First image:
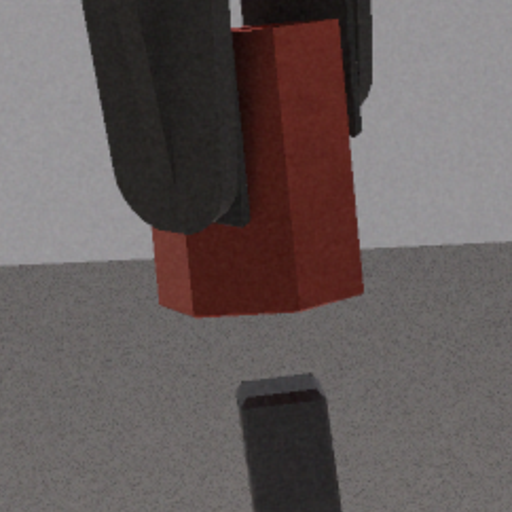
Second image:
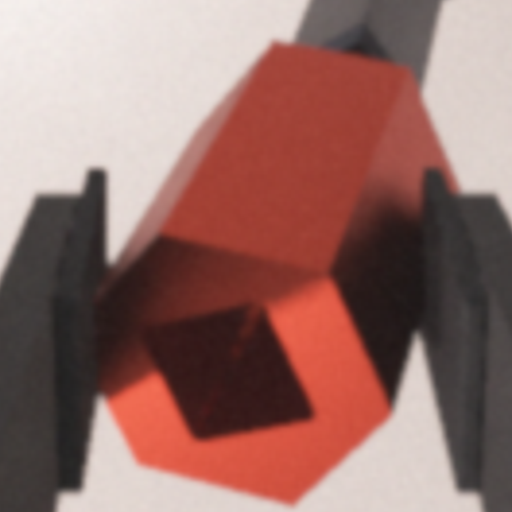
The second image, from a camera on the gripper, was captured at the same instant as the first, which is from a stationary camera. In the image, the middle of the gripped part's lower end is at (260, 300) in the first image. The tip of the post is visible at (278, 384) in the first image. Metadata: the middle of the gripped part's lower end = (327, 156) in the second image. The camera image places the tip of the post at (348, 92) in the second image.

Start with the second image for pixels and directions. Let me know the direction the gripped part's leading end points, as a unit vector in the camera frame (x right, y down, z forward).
[0.27, -0.40, 0.87]
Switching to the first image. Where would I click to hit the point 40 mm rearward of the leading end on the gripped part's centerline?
(233, 34)
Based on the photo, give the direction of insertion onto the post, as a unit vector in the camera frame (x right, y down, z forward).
[0.16, 0.98, 0.12]
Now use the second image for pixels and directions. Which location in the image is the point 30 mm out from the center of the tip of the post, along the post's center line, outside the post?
(306, 226)
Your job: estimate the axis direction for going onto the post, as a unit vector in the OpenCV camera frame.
[0.20, -0.41, 0.89]
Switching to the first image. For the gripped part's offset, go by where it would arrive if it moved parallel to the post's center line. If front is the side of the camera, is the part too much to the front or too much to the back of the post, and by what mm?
Too much to the back, 1.3 mm.
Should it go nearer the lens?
Yes
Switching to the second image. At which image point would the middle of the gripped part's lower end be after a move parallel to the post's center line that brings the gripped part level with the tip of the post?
(343, 103)
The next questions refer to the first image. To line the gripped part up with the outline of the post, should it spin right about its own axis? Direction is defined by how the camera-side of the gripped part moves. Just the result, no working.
yes
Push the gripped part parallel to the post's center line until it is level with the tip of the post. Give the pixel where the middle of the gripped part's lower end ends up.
(271, 383)
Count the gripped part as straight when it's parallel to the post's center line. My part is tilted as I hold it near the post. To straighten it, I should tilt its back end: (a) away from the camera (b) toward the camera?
b
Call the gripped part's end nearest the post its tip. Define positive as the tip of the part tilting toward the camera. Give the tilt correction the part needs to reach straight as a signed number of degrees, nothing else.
-3
